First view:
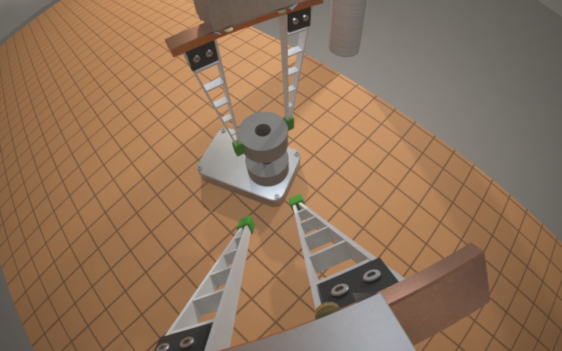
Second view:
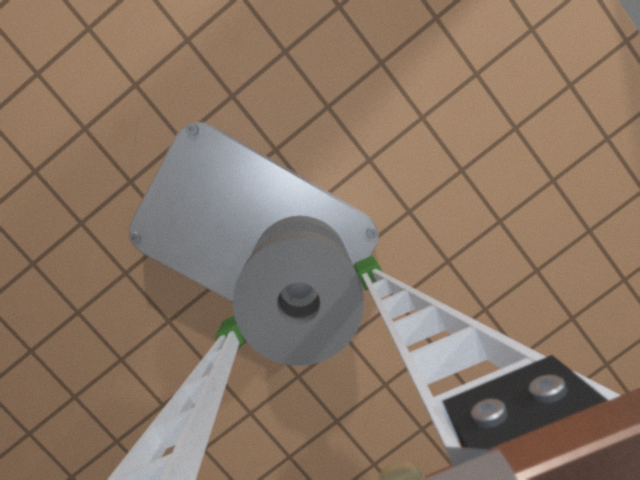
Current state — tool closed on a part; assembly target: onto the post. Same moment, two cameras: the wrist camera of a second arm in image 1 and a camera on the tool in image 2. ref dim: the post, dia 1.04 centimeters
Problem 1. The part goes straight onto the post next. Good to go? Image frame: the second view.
Yes. It's lined up and straight, so guide it straight on.
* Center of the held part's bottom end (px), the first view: (264, 143)
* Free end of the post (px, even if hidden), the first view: (264, 145)
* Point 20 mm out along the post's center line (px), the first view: (263, 132)
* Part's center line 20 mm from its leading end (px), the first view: (262, 130)
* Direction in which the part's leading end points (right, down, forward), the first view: [0.04, 0.49, 0.87]
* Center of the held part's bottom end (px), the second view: (299, 287)
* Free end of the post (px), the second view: (299, 285)
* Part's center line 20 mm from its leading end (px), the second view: (298, 303)
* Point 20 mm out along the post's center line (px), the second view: (298, 300)
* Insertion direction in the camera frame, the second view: [-0.02, -0.16, 0.99]
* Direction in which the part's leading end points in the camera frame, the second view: [-0.02, -0.16, 0.99]
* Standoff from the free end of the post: 3.3 mm
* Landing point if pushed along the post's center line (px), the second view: (299, 285)
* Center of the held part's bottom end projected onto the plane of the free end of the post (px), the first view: (265, 145)
